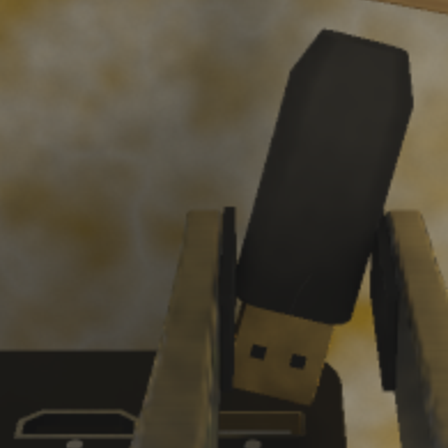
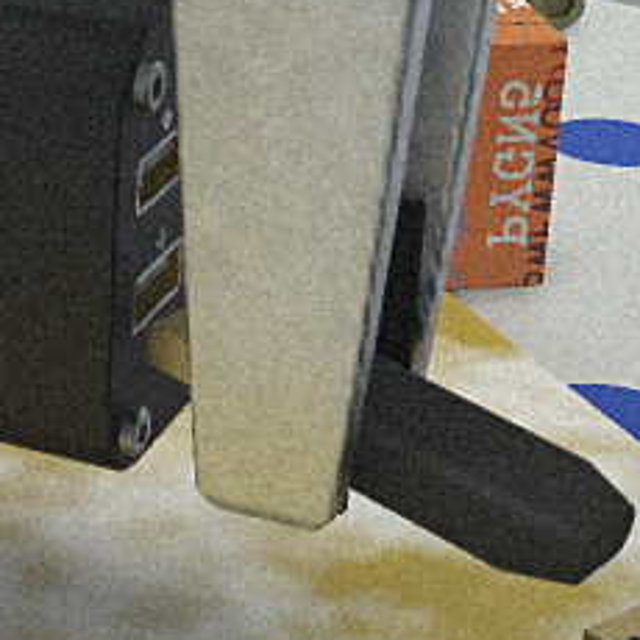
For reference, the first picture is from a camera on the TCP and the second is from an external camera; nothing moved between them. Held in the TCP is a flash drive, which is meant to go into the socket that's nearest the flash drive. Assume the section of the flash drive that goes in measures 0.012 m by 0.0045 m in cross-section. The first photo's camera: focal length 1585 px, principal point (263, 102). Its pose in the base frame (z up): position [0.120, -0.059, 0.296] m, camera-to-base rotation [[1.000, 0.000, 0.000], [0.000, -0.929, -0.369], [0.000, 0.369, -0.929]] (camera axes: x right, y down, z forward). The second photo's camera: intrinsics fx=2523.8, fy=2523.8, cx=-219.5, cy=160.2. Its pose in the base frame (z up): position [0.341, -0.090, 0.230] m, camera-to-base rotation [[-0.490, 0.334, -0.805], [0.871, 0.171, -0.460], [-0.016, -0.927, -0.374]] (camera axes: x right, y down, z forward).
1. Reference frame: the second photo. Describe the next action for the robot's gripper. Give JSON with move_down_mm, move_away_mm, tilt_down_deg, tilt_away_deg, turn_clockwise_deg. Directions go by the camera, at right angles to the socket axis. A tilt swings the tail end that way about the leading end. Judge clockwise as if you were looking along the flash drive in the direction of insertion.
{"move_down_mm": -3.3, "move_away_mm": 0.2, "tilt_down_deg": -14, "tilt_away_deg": 10, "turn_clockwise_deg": 0}
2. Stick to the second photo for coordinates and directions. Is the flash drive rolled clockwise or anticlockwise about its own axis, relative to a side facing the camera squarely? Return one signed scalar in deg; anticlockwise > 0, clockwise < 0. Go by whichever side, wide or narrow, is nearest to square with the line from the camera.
33
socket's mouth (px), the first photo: (253, 424)
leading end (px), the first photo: (266, 389)
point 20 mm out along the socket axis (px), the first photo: (252, 287)
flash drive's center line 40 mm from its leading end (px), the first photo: (348, 100)
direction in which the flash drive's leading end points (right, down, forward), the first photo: [-0.26, 0.94, 0.22]
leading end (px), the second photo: (180, 323)
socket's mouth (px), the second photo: (157, 285)
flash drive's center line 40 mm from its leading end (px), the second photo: (529, 506)
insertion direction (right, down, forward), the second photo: [-0.87, -0.17, 0.46]
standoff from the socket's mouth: 3.4 mm
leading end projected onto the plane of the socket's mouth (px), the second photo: (149, 317)
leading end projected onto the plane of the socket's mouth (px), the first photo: (266, 412)
